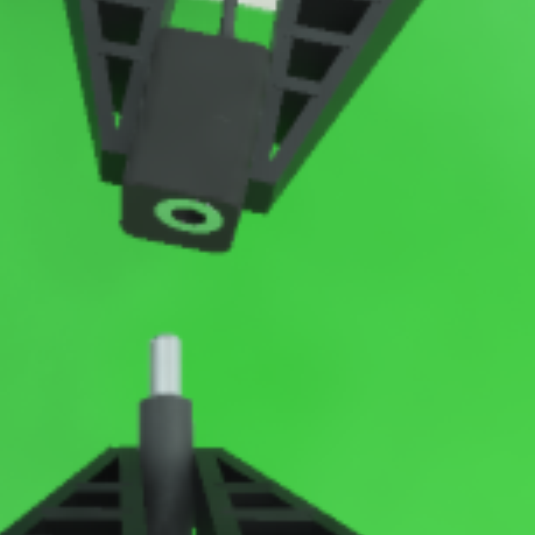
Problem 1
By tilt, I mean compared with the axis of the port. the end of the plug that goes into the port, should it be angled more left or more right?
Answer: right
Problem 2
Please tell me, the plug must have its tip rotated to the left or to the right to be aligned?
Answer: To the right.
